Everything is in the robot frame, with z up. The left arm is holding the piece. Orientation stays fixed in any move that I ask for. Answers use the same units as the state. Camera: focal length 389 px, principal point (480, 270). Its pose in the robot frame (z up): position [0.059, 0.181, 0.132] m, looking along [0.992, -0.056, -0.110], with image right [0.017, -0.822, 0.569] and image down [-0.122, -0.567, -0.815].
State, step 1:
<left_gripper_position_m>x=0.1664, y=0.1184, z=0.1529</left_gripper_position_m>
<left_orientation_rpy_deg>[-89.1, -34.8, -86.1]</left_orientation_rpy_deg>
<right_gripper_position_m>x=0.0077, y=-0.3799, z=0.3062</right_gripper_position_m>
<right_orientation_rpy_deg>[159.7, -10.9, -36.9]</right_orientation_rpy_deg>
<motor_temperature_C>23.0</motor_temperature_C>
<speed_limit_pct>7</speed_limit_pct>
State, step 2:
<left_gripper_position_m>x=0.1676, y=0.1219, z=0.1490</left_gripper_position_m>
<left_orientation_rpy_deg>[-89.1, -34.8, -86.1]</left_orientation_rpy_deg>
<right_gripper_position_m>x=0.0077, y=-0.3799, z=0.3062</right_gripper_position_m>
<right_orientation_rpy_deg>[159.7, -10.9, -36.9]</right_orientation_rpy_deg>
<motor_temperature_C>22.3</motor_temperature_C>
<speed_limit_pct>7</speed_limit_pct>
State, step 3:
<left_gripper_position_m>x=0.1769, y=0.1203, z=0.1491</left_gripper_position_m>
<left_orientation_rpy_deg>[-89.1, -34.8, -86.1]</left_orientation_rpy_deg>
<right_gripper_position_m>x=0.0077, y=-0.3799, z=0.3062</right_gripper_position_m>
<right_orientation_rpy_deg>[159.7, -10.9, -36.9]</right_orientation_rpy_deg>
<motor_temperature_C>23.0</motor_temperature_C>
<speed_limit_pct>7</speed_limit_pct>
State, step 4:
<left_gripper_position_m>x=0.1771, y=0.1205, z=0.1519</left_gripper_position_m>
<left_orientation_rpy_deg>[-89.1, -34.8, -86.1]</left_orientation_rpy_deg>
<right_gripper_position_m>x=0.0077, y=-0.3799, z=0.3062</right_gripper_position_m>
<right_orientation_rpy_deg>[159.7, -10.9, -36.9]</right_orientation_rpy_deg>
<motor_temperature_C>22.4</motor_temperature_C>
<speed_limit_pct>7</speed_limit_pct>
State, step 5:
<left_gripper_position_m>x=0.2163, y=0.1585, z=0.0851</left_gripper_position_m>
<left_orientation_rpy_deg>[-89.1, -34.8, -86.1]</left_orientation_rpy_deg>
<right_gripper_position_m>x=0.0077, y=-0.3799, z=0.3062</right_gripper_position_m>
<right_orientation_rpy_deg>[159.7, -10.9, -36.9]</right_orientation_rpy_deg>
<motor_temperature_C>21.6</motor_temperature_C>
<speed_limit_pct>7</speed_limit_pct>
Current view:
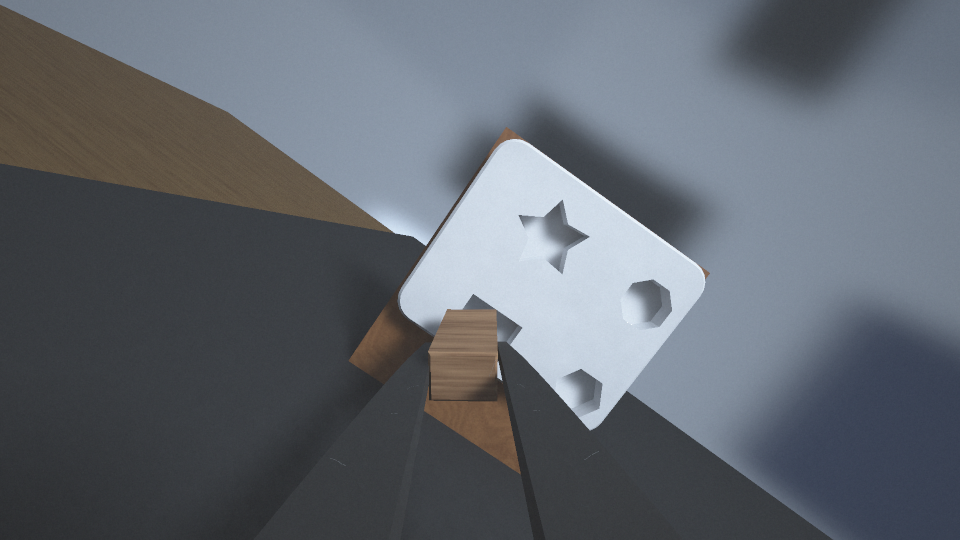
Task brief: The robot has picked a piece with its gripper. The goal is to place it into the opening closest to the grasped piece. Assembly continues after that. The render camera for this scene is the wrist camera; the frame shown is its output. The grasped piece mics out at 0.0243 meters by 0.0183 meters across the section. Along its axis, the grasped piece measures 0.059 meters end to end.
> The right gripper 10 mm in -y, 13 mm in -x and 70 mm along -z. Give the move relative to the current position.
x=-0.0130, y=-0.0100, z=-0.0700
